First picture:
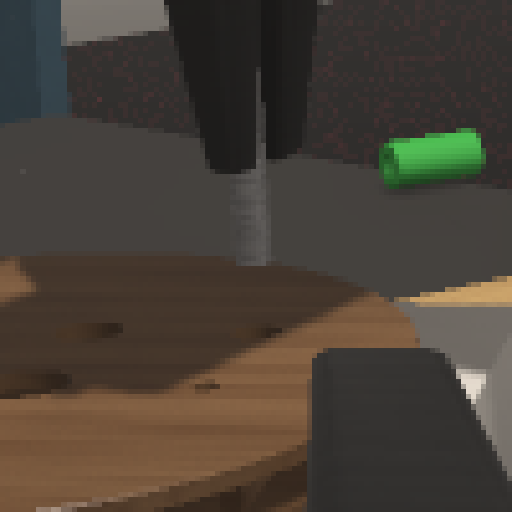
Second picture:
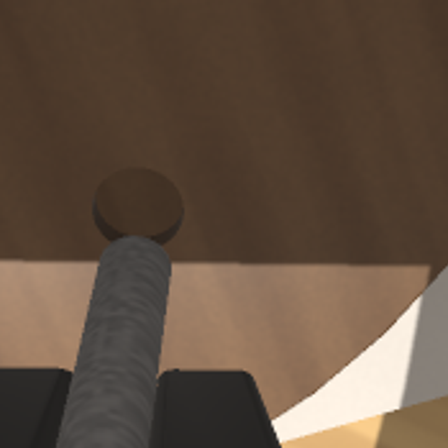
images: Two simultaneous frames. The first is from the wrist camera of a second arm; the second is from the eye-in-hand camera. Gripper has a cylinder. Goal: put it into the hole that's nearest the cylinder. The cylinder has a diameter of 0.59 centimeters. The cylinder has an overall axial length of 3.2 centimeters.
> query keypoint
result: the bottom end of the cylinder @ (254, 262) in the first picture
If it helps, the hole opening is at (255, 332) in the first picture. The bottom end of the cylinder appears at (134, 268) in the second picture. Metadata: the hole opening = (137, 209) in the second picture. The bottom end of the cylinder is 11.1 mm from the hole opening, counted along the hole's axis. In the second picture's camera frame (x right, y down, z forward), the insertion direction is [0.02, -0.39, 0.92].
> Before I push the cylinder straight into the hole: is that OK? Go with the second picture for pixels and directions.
Yes. It's lined up and straight, so slide it straight in.

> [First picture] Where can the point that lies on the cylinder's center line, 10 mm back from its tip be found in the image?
(249, 199)

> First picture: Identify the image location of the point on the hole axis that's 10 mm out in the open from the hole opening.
(251, 270)

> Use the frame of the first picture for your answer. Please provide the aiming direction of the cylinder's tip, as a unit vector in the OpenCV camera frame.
[0.06, 0.99, 0.15]

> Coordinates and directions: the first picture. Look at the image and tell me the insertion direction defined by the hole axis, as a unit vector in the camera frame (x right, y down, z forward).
[0.06, 0.99, 0.14]

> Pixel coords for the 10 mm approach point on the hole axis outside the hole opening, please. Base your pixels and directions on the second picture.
(128, 260)

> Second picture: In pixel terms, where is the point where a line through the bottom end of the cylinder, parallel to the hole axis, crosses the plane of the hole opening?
(145, 211)

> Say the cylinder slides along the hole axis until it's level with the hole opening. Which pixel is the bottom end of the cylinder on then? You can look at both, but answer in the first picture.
(258, 331)
